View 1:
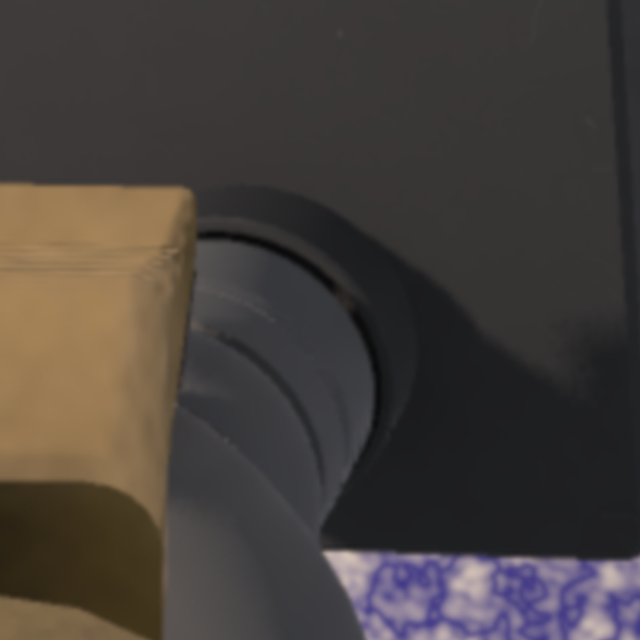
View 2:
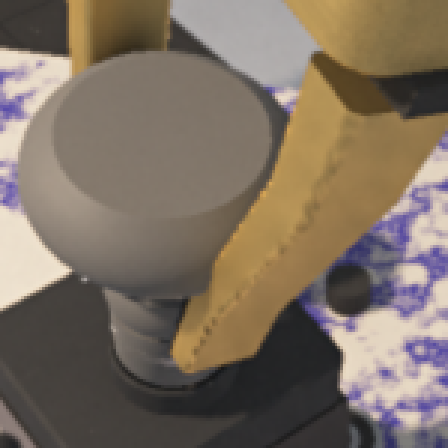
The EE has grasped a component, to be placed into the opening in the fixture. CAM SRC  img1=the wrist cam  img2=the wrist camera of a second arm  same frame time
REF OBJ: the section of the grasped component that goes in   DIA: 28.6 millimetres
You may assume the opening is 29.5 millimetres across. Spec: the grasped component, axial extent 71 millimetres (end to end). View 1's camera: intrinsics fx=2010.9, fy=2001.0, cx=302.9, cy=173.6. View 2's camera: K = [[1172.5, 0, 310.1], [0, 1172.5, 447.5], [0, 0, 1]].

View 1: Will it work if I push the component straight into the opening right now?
Yes. It's lined up and straight, so slide it straight in.
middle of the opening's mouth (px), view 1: (232, 374)
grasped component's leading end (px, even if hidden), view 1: (232, 375)
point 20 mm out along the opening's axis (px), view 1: (164, 466)
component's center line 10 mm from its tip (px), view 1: (199, 419)
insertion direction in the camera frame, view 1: [0.26, -0.31, 0.91]
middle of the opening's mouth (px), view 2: (173, 339)
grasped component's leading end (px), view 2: (173, 339)
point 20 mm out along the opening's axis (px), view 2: (170, 291)
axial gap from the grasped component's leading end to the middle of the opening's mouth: 0.2 mm
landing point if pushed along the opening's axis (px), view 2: (173, 339)
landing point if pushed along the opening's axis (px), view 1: (232, 374)
